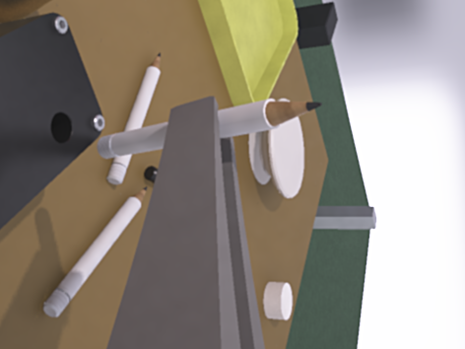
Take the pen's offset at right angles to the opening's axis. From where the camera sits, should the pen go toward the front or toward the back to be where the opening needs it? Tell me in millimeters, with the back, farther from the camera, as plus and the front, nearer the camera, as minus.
-20.2 mm
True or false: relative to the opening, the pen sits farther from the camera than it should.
True
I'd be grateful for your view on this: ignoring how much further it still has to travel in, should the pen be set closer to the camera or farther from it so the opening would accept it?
closer
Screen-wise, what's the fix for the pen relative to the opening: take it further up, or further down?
Take it further up on the screen.
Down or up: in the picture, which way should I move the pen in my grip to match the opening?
up
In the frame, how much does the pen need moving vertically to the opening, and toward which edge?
8.7 mm, toward the top edge
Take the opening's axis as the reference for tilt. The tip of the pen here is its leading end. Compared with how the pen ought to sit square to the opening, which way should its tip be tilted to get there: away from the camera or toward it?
Toward it
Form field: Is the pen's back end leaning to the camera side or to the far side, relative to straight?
The back end leans 16.5° to the camera side.
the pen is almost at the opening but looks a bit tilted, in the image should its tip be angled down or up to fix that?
its tip should be angled up.
